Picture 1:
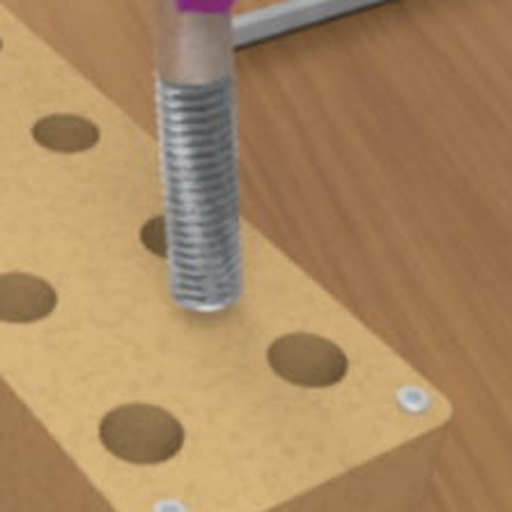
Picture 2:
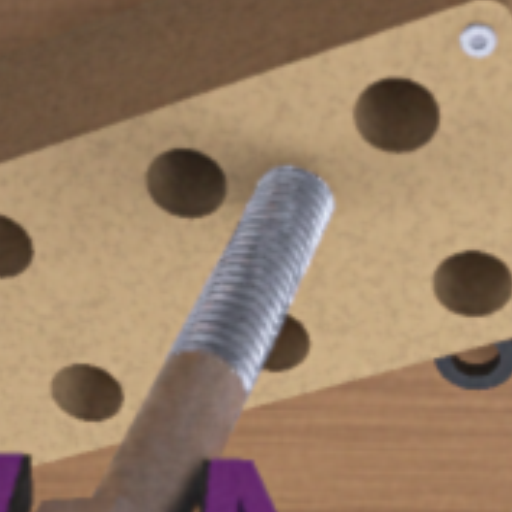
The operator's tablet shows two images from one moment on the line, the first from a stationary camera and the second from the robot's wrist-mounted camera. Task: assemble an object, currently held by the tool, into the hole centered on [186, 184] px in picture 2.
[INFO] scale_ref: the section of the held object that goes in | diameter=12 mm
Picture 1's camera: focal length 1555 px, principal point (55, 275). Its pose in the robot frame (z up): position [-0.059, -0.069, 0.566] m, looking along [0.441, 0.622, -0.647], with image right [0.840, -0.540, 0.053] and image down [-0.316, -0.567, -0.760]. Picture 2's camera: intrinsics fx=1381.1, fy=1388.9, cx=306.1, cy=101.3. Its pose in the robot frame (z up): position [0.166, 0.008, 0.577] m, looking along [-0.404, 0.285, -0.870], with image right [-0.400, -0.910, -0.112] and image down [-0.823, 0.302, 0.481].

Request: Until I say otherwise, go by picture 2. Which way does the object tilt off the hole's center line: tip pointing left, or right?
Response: Right
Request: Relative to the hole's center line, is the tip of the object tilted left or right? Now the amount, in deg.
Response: 9 degrees right
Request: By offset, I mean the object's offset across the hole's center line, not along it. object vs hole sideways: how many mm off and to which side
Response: 17 mm, right
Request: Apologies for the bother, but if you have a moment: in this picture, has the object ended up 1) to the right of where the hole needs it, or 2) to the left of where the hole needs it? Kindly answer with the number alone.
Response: 1
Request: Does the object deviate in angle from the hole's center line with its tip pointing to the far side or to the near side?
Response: Near side
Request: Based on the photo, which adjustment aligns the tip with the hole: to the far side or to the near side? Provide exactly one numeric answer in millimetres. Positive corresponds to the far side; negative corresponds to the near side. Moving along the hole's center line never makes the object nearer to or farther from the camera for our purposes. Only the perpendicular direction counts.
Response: 5
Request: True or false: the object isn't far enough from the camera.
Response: True
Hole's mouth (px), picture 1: (176, 237)
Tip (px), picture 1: (206, 293)
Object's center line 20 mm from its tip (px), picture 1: (200, 183)
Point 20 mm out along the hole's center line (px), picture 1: (189, 140)
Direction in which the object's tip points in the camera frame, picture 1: [0.09, 0.86, 0.51]
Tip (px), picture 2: (297, 194)
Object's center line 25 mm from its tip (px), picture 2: (241, 307)
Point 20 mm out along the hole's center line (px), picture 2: (159, 260)
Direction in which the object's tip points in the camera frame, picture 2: [0.30, -0.56, 0.77]
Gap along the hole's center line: 2 mm
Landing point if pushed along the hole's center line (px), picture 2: (299, 186)
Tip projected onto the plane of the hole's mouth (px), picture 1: (204, 304)
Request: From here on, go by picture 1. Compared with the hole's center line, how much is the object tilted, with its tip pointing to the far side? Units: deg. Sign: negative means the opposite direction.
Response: -9
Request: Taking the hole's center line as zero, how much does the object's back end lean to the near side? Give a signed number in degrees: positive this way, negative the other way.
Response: -9
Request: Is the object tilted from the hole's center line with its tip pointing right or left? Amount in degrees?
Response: 10 degrees right
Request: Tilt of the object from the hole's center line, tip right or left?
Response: Right
